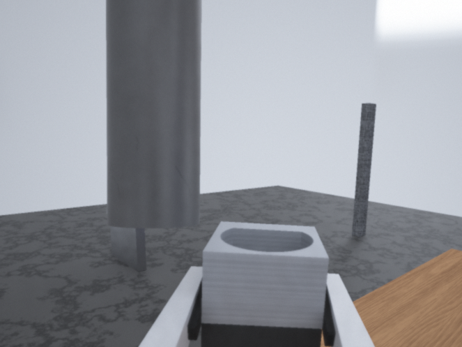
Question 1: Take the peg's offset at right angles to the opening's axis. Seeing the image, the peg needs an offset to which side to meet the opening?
The right
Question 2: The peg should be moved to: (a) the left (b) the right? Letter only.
b
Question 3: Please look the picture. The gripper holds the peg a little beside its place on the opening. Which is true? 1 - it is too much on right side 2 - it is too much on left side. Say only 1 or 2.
2
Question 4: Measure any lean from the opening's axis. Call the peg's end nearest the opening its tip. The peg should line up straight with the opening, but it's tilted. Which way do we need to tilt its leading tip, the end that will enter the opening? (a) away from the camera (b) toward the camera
a
